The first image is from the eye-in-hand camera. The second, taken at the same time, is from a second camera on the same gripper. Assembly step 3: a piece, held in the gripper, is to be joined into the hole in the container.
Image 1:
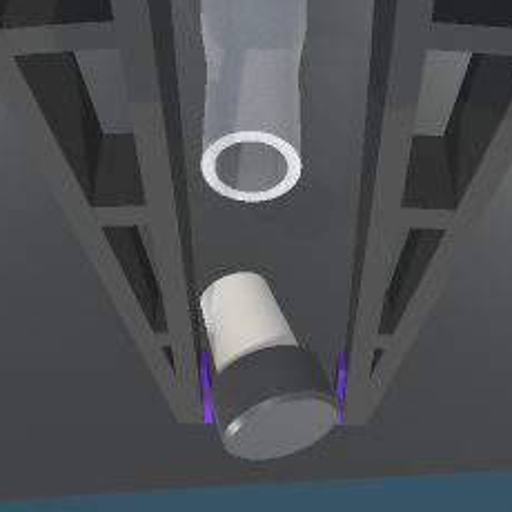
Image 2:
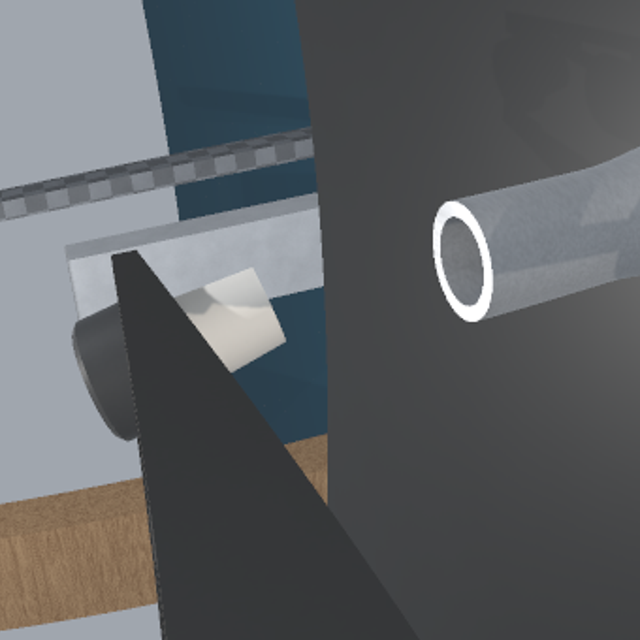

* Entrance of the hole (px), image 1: (251, 167)
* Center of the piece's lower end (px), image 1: (233, 294)
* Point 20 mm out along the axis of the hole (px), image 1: (249, 239)
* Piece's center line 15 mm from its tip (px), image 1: (259, 362)
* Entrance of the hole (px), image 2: (461, 261)
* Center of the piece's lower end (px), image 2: (269, 304)
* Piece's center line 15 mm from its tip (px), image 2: (180, 346)
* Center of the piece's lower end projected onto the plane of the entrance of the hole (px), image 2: (469, 255)
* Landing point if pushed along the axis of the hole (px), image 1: (238, 158)
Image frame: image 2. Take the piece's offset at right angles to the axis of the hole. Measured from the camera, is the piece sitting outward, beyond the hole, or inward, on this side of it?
Inward
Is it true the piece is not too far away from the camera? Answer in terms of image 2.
Yes
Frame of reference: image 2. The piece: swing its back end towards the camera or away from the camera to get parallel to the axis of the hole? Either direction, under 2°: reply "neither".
Towards
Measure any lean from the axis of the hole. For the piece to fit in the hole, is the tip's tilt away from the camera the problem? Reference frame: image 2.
No
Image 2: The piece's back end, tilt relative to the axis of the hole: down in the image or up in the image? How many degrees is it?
12.8° down
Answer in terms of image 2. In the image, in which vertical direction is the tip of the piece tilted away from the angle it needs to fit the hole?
Up
